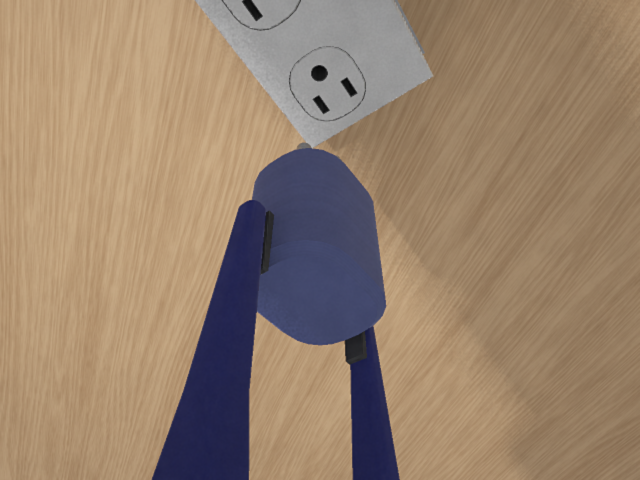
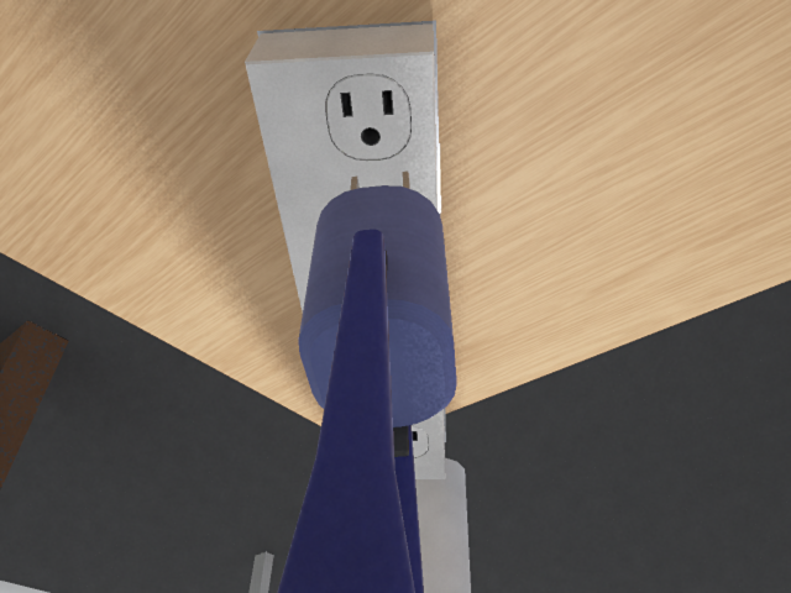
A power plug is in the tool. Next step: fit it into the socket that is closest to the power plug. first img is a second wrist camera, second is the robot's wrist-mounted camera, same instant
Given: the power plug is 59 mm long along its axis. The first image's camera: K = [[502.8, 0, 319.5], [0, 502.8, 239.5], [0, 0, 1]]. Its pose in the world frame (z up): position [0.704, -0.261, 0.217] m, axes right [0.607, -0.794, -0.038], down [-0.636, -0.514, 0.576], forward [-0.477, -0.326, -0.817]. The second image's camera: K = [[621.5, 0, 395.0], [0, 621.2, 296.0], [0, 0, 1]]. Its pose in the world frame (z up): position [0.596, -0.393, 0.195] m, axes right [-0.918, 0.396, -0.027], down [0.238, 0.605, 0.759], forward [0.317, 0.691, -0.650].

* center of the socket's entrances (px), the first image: (327, 85)
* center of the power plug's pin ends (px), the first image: (315, 161)
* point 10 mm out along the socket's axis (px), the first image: (329, 97)
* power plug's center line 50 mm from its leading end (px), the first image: (314, 276)
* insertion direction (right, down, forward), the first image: [-0.04, -0.66, 0.75]
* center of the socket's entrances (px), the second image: (368, 119)
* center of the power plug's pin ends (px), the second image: (384, 201)
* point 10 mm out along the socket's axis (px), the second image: (366, 134)
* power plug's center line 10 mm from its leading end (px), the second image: (383, 223)
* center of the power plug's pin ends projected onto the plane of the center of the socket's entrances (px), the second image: (391, 118)
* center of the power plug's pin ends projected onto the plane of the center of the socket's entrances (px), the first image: (311, 95)

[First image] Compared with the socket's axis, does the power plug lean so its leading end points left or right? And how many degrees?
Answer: right, 2°

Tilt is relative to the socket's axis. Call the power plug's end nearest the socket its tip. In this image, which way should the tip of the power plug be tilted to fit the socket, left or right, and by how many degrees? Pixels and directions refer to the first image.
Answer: Left, 2 degrees

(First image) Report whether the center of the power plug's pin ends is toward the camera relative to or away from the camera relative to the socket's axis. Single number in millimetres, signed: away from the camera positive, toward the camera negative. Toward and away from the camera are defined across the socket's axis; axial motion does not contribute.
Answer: 3

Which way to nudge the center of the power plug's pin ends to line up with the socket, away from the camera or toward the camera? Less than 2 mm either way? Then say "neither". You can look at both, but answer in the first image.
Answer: toward
